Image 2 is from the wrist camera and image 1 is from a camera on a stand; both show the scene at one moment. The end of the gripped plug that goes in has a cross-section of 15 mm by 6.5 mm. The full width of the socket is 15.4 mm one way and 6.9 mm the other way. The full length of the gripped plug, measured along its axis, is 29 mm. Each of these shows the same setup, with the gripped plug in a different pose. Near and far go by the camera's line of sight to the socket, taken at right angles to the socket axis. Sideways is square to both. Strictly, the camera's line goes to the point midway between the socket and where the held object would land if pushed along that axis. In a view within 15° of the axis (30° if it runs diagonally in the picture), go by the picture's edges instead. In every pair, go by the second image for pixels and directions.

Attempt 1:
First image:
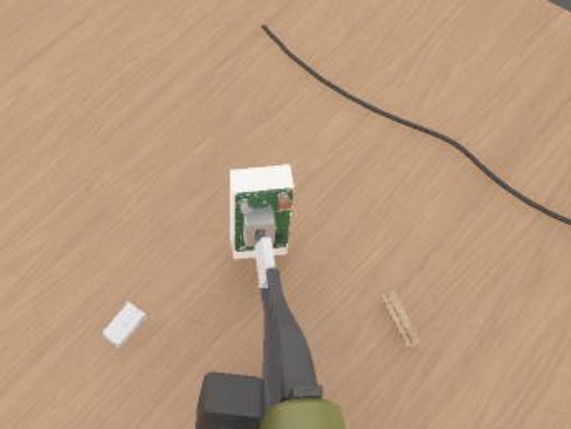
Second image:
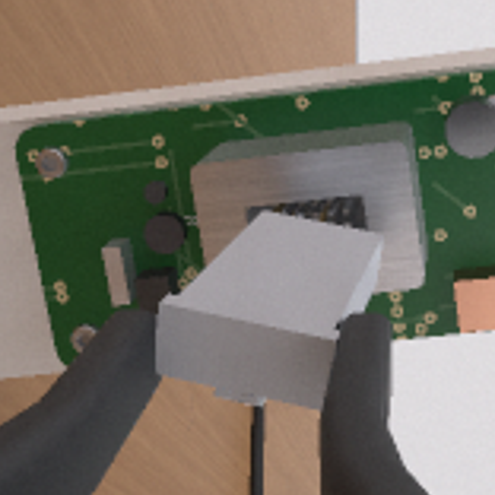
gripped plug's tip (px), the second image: (320, 246)
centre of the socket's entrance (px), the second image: (307, 226)
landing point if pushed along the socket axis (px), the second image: (328, 227)

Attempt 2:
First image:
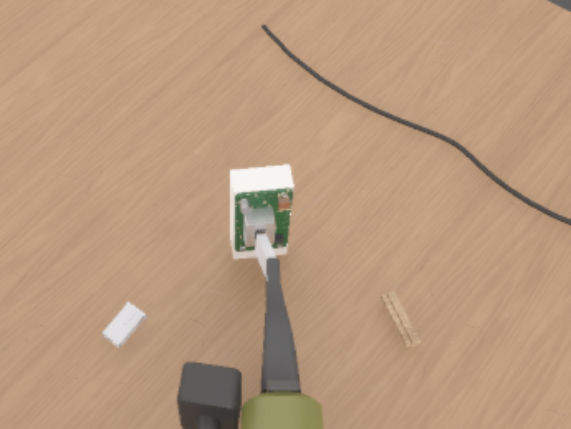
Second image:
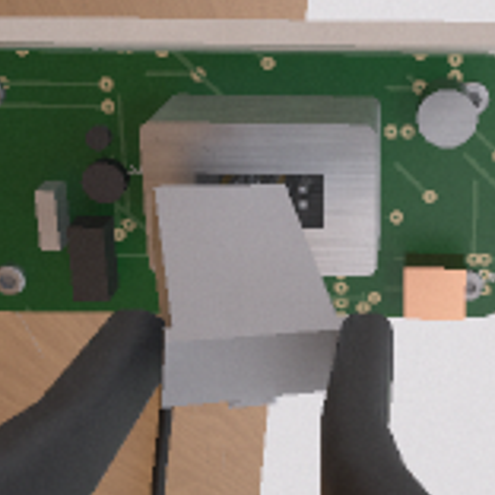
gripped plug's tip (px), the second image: (218, 208)
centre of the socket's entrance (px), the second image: (260, 201)
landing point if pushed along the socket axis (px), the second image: (224, 198)

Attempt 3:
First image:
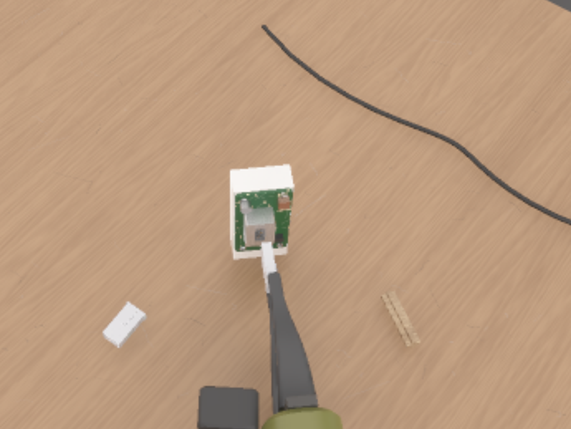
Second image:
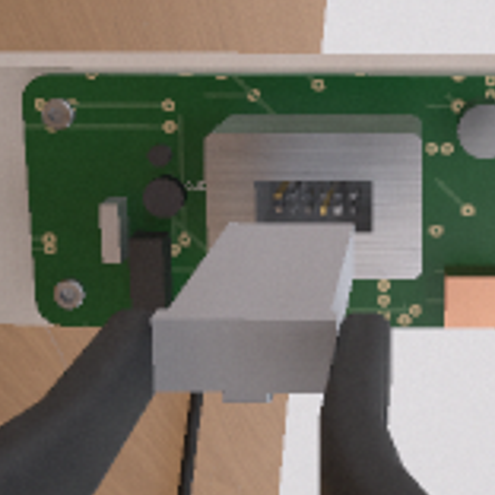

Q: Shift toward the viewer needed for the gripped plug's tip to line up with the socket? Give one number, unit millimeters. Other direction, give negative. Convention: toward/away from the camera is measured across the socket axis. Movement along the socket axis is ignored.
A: 2.9
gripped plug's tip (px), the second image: (291, 248)
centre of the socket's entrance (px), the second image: (314, 206)
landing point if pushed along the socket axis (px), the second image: (302, 225)

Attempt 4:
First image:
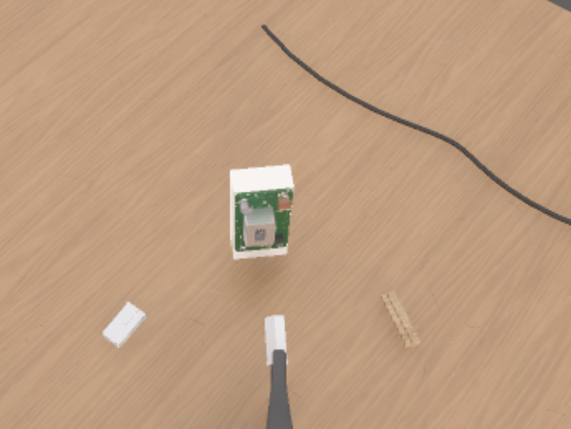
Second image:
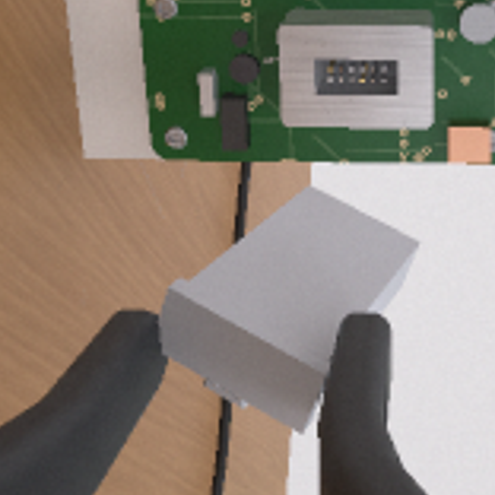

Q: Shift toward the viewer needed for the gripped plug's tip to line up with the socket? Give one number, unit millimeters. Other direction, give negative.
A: -1.0
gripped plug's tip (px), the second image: (356, 234)
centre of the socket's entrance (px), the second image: (356, 77)
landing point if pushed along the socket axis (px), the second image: (381, 77)
